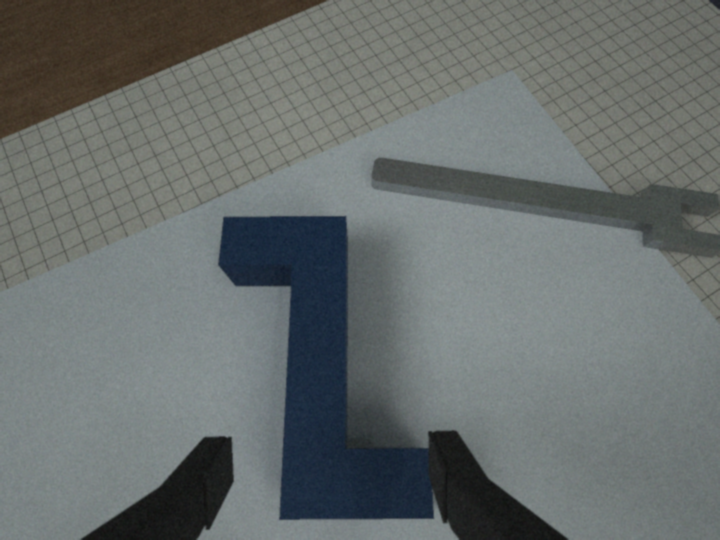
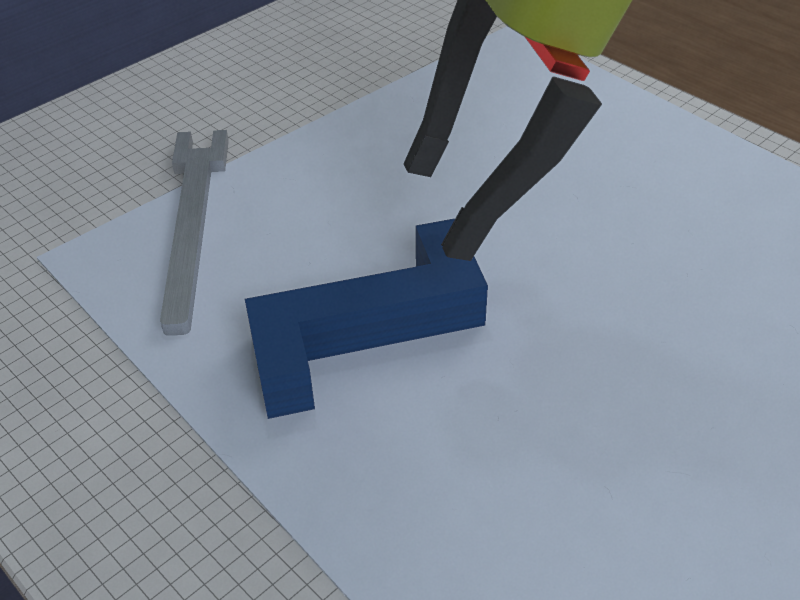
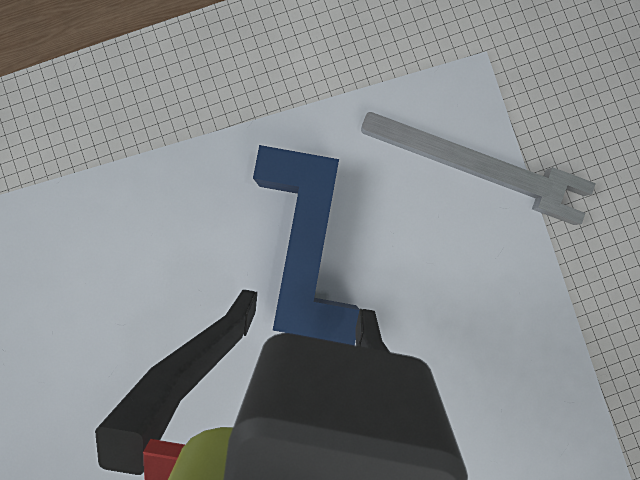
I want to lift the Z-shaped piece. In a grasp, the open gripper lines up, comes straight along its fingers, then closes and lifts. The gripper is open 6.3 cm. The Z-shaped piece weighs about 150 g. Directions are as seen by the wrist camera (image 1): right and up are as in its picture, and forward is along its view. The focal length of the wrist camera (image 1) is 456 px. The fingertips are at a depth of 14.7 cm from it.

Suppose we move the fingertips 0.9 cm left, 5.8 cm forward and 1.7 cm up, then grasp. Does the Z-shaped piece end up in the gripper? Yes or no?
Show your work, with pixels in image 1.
Open fingertips: (250, 367) and (389, 364)
Their height above the table: 2.5 cm
Way in: clear.
The fingers overlap it by 1.1 cm from their tips.
Width at the pads: 2.5 cm
Once gripped, the pads press on it head-on.
Weight: about 150 g
Center of mass: (319, 356)
The pads can hold that.
Answer: Yes
